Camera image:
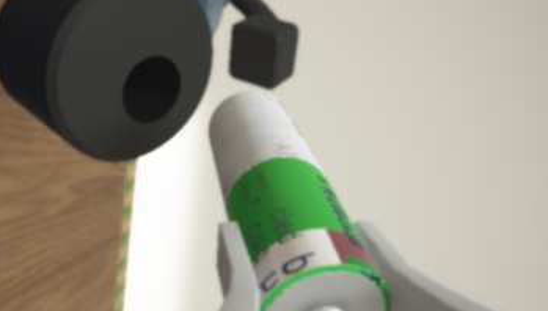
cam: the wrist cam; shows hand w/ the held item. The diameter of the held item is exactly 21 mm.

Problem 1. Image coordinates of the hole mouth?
[152, 89]
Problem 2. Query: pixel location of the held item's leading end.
[248, 129]
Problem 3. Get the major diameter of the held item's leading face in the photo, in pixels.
82 px
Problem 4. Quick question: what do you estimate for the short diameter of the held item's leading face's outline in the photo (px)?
75 px
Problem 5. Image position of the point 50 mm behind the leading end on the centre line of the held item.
[294, 243]
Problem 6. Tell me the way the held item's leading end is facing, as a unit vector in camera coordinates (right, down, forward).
[-0.01, -0.53, 0.85]
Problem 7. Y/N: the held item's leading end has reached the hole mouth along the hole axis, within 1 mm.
no
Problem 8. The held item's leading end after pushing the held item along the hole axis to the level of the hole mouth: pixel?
[153, 82]
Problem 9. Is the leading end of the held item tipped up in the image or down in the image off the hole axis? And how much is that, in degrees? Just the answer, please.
up, 16°
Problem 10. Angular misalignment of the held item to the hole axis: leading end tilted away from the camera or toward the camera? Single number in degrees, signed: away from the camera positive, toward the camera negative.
+31
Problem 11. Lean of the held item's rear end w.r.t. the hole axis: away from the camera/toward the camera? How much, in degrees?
toward, 31°
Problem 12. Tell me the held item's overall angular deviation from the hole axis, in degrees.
34°
